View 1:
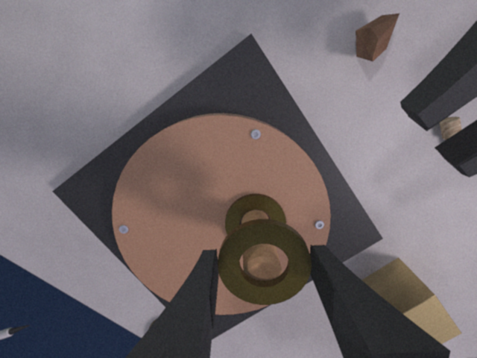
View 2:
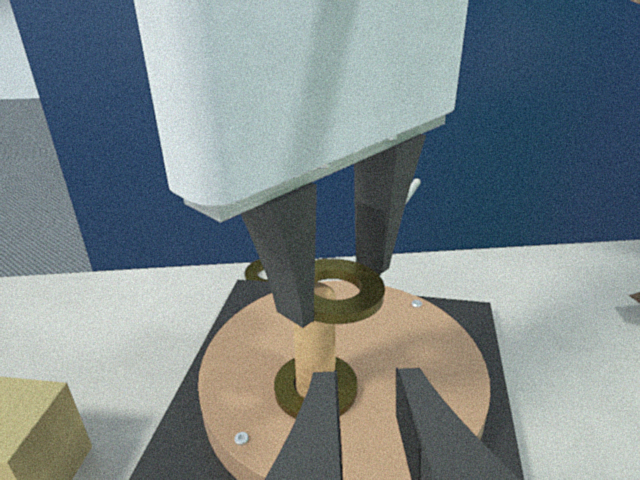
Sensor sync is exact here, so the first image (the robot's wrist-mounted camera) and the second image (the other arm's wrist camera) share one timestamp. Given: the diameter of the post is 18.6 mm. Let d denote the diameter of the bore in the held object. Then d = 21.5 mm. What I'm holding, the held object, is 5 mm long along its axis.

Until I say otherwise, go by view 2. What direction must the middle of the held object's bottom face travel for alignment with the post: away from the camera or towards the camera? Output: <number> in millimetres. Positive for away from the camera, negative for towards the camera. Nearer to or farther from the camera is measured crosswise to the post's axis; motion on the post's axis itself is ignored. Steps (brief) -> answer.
View 2: leading end at (334, 293), post at (313, 291)
View 1: leading end at (263, 259), post at (263, 275)
Let g be the gap along the axis, d the offset away from view 2's camera, and s the offset to the right in view 2
s ≈ 8.5 mm
In view 2 it looks -1.1 mm out along the axis: 0.8 g + 0.6 d - 0.01 s = -1.1
In view 1 it looks 1.3 mm across the axis (right is positive): -0.8 d - 0.61 s = 1.3
Solving: g = 4.8 mm, d = -8.1 mm
So: 8.1

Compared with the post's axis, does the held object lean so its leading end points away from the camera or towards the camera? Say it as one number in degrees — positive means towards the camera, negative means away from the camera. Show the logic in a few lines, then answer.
Leading end at (334, 293)
10 mm back along its center line: (335, 272)
If it were straight, that would be at (334, 273)
The difference has a component of 0.5 px away from the camera
At about 1.44 px/mm, that's 0.5 / 1.44 = 0.3 mm
Its back end leans asin(0.3 / 10) = 2° that way, so its leading end points towards the camera
So: 2

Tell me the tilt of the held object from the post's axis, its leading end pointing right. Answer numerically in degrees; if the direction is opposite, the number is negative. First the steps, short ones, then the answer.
Leading end at (334, 293)
10 mm back along its center line: (335, 272)
If it were straight, that would be at (334, 273)
The difference has a component of 1.2 px right
At about 2.54 px/mm, that's 1.2 / 2.54 = 0.5 mm
Its back end leans asin(0.5 / 10) = 3° that way, so its leading end points left
So: -3
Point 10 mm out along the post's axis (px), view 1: (265, 290)
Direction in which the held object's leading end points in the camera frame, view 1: [0.05, -0.29, 0.96]
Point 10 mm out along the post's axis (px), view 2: (313, 271)
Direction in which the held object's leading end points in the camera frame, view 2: [-0.04, 0.87, 0.50]
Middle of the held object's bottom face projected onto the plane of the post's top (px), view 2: (334, 303)
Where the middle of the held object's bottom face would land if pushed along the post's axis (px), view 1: (262, 254)

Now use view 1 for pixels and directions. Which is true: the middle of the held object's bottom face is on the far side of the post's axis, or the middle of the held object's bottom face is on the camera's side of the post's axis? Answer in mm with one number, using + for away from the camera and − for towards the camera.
-11.7
